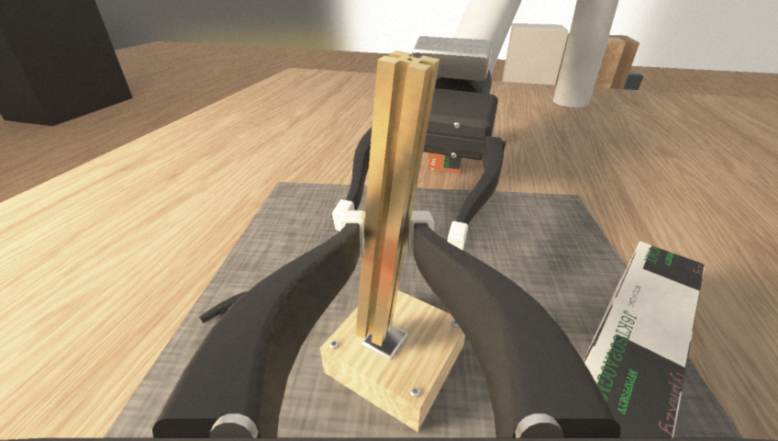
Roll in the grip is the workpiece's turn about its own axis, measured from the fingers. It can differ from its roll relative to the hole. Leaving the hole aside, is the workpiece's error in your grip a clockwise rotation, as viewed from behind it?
Yes
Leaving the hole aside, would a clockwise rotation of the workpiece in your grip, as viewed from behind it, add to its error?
Yes
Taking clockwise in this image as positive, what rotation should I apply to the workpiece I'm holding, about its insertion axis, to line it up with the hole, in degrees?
+10°
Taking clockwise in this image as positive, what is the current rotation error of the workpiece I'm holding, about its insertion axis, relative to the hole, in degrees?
-10°
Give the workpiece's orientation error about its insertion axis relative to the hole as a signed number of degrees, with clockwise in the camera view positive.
-10°
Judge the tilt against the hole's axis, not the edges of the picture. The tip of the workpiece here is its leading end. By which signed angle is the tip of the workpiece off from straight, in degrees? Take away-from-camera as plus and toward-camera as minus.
+4°
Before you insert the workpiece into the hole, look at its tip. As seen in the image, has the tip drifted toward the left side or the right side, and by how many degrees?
The left side, 6 degrees
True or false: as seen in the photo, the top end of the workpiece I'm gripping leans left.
False
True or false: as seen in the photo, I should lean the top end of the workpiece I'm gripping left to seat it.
True
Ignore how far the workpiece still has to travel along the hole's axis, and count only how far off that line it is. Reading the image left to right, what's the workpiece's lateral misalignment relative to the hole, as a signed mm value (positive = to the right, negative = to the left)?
-6.1 mm
